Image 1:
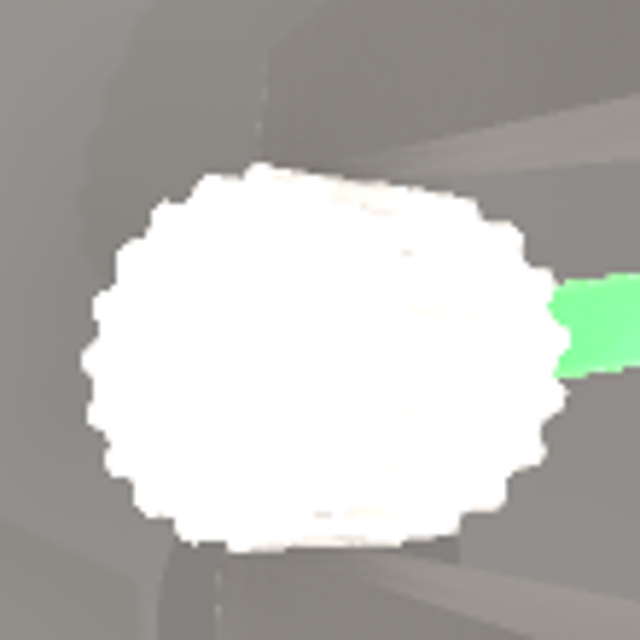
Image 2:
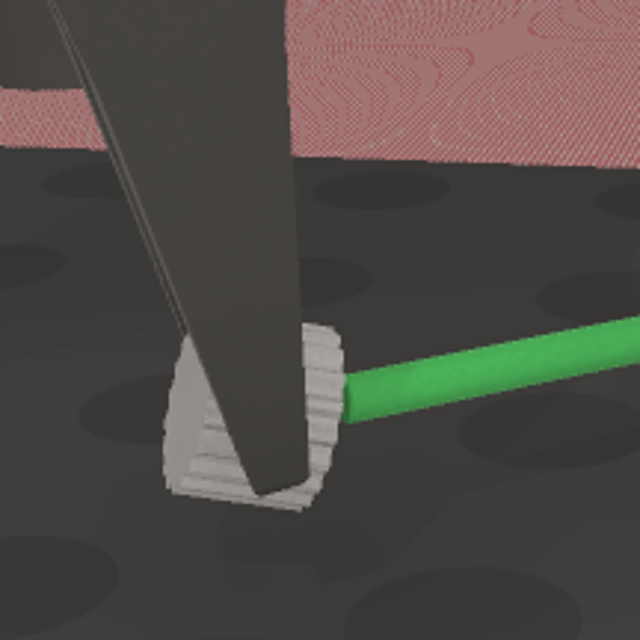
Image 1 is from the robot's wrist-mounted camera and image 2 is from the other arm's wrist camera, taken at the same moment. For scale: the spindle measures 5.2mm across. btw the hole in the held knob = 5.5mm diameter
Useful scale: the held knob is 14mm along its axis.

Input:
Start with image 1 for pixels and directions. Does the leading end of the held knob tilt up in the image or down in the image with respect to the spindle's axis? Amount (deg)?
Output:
7° down
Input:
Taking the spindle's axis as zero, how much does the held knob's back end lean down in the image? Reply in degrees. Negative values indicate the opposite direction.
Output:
-7
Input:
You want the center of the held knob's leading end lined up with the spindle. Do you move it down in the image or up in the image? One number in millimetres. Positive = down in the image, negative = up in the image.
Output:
-0.7
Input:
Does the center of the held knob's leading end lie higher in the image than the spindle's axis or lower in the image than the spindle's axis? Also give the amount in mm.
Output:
0.7 mm lower
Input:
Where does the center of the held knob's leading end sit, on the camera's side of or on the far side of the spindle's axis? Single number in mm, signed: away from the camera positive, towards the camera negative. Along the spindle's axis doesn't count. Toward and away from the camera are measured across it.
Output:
1.2
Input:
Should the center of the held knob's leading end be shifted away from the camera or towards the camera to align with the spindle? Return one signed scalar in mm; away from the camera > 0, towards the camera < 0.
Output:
-1.2
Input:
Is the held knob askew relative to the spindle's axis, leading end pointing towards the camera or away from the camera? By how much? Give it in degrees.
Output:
19° away
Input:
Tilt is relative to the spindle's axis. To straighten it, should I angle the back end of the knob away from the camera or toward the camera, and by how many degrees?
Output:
Away from the camera, 19 degrees
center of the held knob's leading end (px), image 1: (390, 367)
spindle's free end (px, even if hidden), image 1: (456, 346)
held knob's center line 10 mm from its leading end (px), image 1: (280, 362)
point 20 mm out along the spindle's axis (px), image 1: (139, 392)
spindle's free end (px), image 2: (341, 400)
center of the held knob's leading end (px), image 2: (314, 418)
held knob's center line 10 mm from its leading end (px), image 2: (222, 404)
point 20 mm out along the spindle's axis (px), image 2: (159, 437)
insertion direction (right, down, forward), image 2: [0.88, -0.12, 0.45]
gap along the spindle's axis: 3.4 mm
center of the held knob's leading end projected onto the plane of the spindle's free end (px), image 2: (345, 412)
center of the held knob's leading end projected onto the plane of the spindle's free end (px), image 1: (442, 360)
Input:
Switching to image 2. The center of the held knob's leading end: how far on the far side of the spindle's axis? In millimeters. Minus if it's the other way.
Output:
-0.4
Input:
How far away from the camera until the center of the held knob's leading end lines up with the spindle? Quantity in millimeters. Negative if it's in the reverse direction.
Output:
0.4
